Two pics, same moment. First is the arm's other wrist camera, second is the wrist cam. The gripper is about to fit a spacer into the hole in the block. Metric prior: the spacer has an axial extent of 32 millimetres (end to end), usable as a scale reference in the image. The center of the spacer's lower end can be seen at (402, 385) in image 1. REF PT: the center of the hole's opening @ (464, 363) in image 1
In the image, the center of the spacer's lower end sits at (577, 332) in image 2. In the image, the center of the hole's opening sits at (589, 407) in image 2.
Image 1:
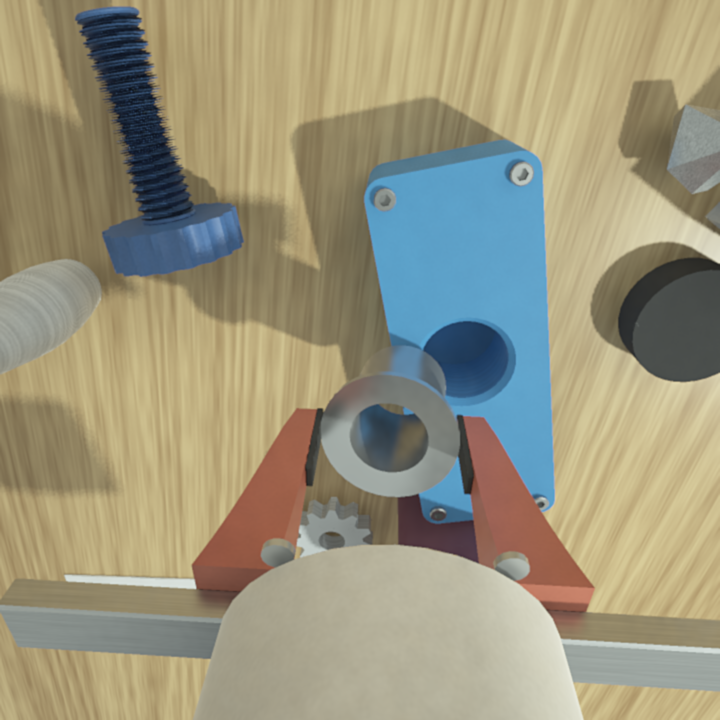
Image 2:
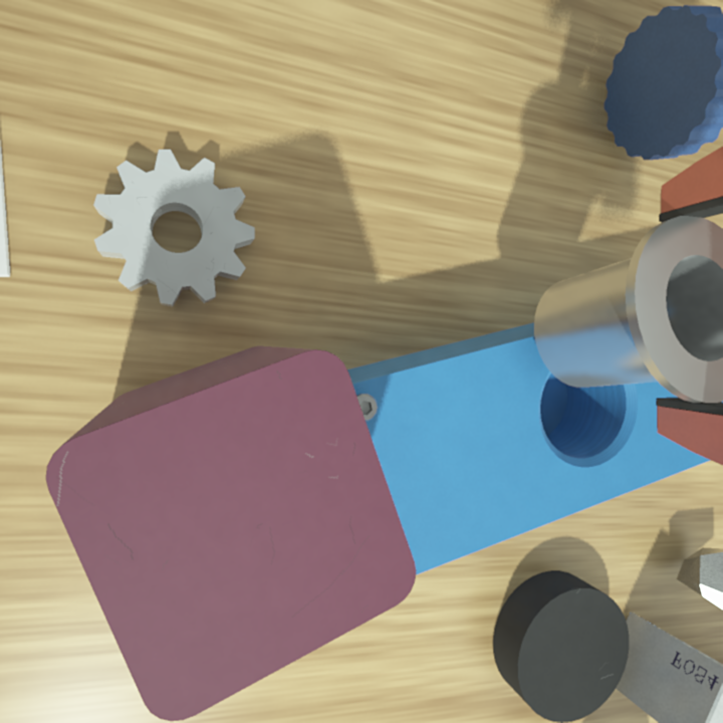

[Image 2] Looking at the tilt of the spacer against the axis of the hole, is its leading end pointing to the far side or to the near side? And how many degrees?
4 degrees to the near side
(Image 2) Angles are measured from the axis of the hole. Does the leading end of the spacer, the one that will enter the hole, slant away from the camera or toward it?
toward
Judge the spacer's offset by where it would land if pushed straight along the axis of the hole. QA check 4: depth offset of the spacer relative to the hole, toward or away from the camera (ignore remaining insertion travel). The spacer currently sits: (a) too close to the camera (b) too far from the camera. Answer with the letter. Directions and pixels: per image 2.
a
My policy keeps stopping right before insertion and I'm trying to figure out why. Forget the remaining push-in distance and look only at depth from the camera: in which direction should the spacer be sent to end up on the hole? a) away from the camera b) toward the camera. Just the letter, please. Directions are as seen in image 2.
a
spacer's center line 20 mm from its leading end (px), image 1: (394, 416)
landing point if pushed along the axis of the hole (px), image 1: (402, 380)
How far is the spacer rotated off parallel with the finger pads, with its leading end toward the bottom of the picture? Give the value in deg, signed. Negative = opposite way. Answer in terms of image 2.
8
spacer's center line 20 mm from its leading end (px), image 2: (649, 318)
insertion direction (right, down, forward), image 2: [-0.31, -0.04, 0.95]
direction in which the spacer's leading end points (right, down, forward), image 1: [0.18, -0.39, 0.90]
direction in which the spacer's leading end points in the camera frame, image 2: [-0.38, 0.10, 0.92]
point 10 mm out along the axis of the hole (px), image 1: (469, 380)
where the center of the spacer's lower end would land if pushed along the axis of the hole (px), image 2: (568, 332)
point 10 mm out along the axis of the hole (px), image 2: (620, 412)
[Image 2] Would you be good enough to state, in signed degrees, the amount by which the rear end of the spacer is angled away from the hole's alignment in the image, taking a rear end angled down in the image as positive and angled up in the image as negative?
-8°
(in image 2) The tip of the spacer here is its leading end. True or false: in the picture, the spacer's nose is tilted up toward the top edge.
False
